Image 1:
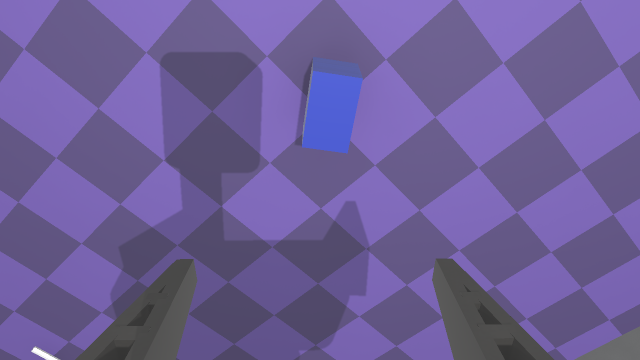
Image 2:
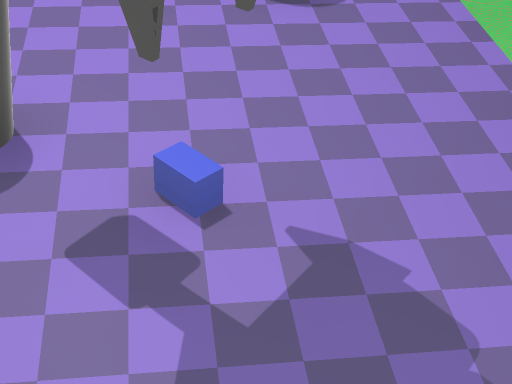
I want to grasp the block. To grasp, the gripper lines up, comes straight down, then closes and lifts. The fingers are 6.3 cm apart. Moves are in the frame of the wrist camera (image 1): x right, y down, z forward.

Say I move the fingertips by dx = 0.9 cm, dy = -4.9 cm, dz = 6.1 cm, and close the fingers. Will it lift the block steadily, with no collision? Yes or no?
No

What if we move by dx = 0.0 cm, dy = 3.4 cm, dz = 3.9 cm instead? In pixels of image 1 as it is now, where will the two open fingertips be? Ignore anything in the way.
(227, 342) and (405, 341)

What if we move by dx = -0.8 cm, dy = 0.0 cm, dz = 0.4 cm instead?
(171, 266) and (401, 265)
